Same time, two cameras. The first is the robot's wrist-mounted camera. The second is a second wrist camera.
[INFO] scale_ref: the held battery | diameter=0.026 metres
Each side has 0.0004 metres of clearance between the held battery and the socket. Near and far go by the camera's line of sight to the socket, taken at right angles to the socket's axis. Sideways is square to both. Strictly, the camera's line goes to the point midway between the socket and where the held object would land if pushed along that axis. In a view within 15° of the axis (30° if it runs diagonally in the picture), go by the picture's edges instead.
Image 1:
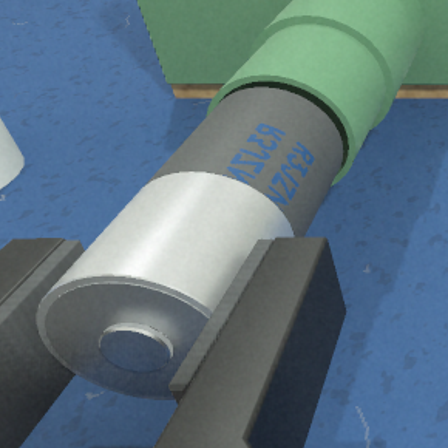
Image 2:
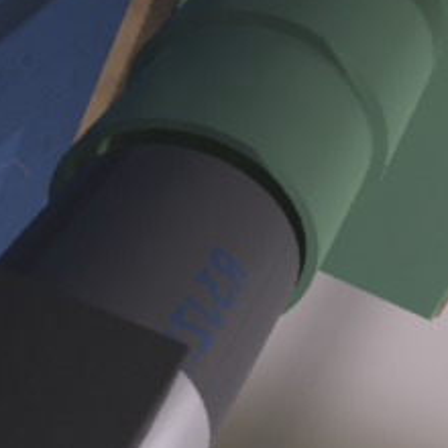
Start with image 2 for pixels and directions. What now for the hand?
It's lined up and straight, so guide it straight in.
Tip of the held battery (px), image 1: (277, 141)
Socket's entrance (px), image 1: (282, 137)
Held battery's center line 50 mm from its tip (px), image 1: (139, 343)
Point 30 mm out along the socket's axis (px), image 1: (212, 237)
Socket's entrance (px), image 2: (185, 231)
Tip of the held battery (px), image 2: (181, 242)
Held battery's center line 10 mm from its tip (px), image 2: (144, 296)
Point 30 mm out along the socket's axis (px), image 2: (59, 413)
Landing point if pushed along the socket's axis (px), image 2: (188, 232)
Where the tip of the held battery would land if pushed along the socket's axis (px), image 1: (281, 136)
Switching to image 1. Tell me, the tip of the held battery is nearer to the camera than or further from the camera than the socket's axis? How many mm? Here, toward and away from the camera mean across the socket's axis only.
Nearer, 0.2 mm
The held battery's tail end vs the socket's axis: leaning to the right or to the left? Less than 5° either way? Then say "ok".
ok
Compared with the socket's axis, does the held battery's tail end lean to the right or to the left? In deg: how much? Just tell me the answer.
0°
